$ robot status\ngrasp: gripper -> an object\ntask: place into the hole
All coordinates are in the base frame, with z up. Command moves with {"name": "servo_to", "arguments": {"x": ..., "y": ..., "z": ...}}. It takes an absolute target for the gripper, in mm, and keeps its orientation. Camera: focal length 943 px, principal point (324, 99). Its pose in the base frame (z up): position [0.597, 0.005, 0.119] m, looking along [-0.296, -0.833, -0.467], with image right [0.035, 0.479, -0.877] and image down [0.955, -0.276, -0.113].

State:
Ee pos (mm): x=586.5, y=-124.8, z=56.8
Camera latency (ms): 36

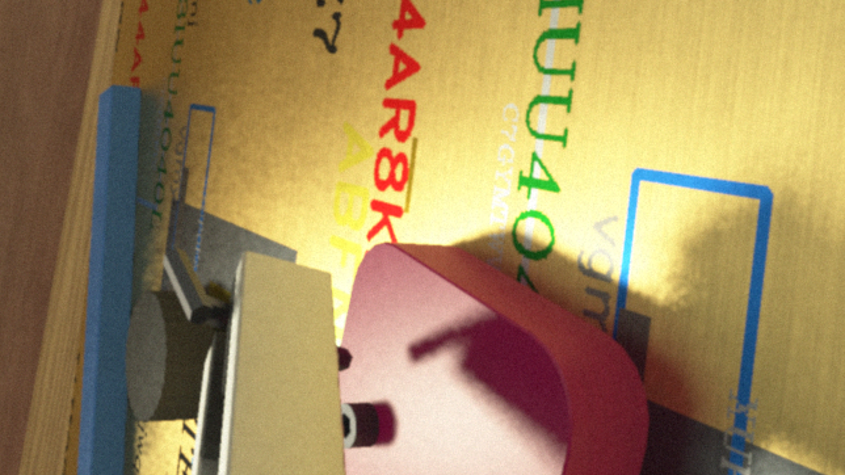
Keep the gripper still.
{"name": "servo_to", "arguments": {"x": 586.5, "y": -124.8, "z": 56.8}}
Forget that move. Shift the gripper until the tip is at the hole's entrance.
{"name": "servo_to", "arguments": {"x": 596.3, "y": -129.8, "z": 54.5}}
